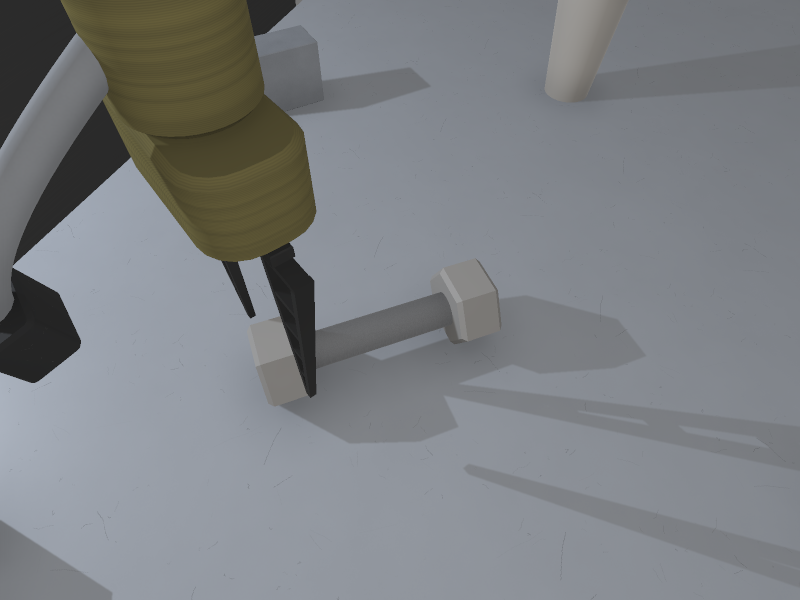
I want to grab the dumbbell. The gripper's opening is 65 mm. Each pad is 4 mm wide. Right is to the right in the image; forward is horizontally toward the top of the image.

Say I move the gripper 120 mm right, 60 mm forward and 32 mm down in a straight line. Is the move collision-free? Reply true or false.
false
